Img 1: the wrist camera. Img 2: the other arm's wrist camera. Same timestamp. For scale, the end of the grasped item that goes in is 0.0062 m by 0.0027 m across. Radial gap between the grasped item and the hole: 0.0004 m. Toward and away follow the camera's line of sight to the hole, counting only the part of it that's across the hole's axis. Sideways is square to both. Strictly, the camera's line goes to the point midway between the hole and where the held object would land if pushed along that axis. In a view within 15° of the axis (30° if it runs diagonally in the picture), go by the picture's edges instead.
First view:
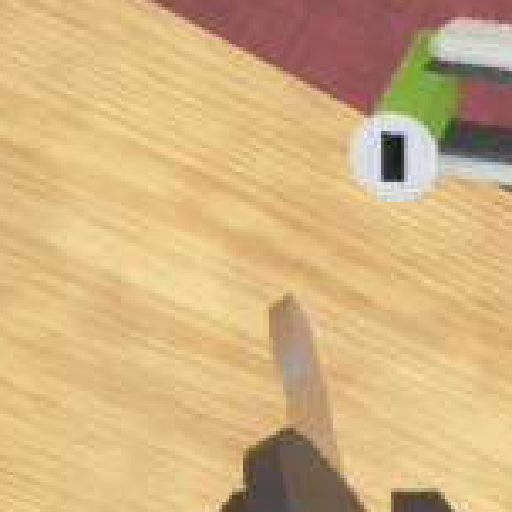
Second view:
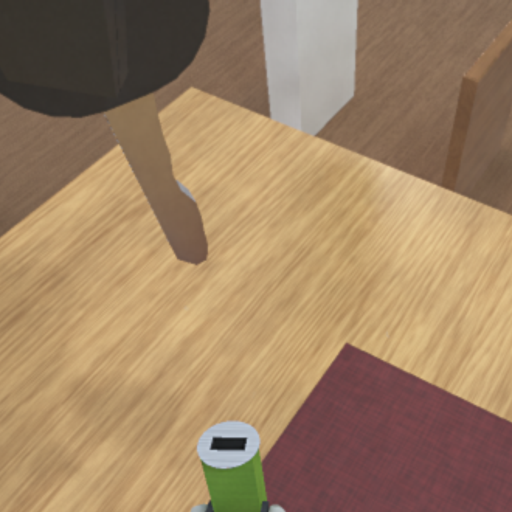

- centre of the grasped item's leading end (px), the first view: [284, 305]
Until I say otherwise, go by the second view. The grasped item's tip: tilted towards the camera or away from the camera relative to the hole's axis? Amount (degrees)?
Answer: away, 20°
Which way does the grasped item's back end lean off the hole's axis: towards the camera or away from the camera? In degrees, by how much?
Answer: towards, 20°
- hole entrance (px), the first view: [393, 157]
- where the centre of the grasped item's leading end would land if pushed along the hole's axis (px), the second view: [231, 429]
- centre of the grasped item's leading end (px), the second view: [198, 256]
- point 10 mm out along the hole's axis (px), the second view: [221, 408]
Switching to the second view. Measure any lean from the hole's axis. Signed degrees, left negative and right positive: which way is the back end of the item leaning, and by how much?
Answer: -9°
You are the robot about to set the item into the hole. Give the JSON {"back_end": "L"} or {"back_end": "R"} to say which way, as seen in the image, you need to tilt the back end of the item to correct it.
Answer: {"back_end": "R"}
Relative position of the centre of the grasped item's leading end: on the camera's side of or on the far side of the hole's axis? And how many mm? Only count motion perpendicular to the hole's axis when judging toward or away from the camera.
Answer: far side, 4 mm
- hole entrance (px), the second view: [228, 443]
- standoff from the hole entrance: 40 mm
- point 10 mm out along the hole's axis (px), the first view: [377, 190]
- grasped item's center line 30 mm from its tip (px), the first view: [319, 478]
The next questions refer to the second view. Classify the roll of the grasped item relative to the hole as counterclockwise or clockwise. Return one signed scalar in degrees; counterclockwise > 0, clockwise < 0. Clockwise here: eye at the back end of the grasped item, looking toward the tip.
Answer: 30
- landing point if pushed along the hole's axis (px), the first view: [365, 155]
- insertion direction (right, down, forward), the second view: [-0.01, 0.74, 0.68]
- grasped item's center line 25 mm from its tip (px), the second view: [141, 129]
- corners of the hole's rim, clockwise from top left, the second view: [212, 437], [247, 437], [244, 450], [209, 450]
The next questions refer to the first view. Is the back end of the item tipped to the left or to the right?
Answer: right
